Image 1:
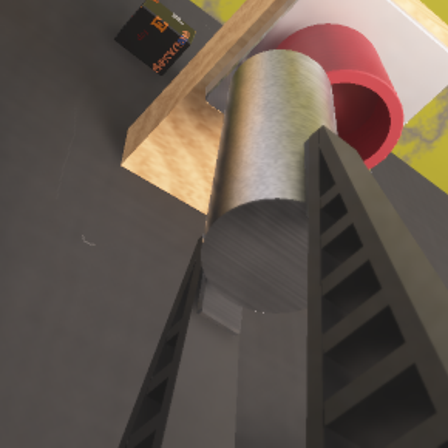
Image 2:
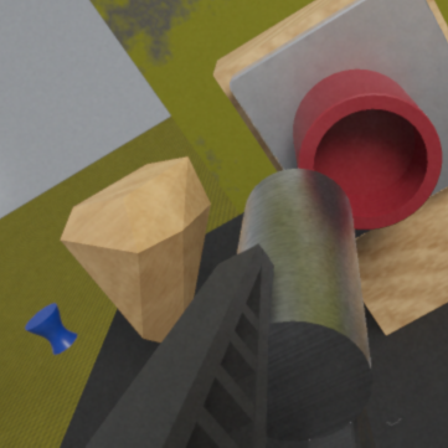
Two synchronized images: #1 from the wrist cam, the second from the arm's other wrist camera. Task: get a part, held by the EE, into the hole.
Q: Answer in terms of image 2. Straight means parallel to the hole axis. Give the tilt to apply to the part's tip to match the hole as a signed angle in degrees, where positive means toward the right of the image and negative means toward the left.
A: -5°

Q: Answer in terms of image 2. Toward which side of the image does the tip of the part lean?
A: Right

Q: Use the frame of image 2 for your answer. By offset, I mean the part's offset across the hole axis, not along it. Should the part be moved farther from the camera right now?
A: No

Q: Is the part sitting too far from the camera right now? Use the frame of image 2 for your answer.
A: Yes

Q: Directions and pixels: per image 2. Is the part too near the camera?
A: No

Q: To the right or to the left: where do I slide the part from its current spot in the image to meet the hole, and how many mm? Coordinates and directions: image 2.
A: To the right, 22 mm

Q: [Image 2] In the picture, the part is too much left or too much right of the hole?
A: Too much left

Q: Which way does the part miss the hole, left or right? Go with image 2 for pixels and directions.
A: left

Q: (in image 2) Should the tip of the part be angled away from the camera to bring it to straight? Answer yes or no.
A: yes

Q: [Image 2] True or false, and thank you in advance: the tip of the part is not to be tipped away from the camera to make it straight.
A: False
